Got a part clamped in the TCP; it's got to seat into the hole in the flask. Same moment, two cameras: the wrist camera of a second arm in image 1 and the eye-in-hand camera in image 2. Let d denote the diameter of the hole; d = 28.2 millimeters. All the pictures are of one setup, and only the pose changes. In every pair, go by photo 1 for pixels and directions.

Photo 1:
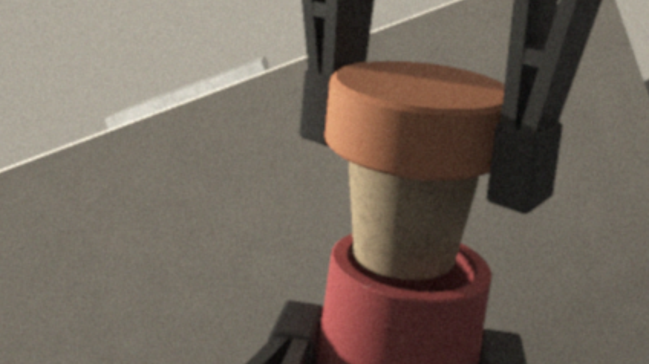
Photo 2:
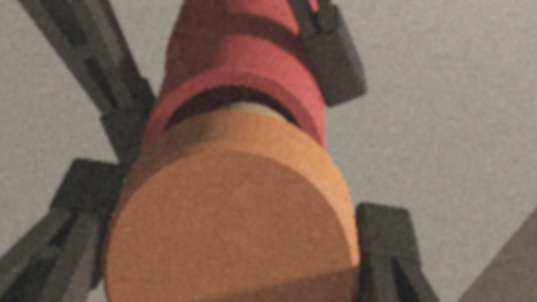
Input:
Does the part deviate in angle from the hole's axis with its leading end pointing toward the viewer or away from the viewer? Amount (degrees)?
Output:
3° away
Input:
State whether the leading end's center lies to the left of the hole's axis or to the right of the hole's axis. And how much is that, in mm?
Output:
1.7 mm left
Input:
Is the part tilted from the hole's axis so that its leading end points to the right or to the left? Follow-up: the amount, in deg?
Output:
2° right
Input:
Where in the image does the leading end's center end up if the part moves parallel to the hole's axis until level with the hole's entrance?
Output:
(404,256)

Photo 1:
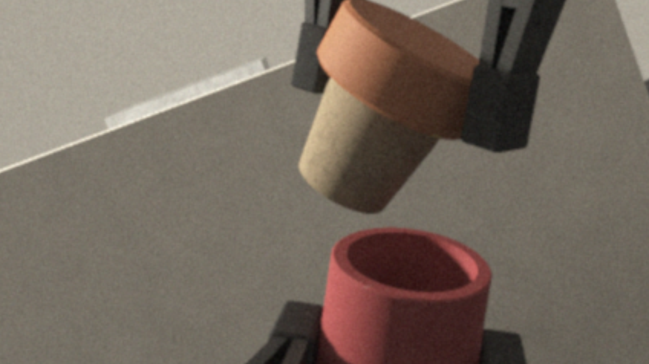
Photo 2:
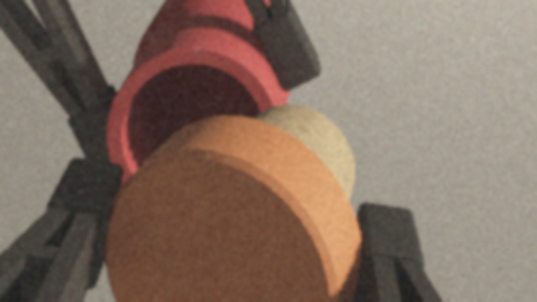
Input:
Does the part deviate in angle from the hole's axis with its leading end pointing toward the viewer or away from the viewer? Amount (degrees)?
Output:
4° away
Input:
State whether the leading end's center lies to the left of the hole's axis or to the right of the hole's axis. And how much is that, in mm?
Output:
17.4 mm left
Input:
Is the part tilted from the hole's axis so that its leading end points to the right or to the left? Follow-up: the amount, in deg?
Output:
21° left
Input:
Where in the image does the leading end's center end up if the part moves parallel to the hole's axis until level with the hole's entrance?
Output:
(336,229)

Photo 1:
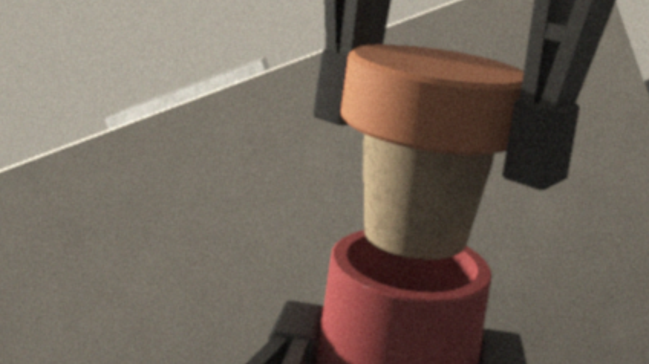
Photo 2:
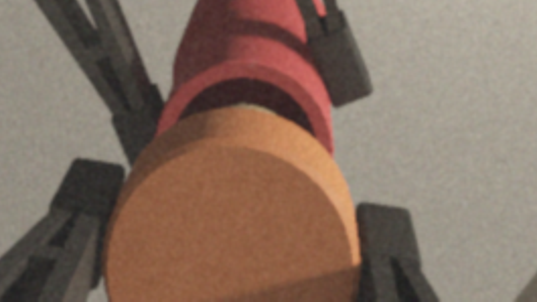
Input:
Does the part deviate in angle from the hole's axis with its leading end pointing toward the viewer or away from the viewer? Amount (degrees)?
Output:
0°
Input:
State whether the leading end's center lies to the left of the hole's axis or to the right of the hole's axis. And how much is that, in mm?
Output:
0.0 mm
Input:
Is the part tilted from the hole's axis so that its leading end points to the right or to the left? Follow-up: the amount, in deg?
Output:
0°
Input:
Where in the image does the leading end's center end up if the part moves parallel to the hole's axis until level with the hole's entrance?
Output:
(412,259)
